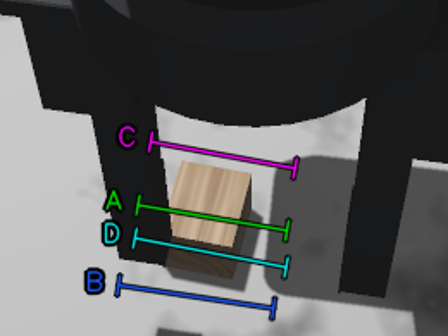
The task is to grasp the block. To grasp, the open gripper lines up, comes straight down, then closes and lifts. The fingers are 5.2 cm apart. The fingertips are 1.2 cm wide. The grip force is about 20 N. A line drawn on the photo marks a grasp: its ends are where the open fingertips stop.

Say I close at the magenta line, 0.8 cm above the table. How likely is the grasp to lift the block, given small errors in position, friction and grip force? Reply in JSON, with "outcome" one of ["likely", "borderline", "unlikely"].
{"outcome": "unlikely"}
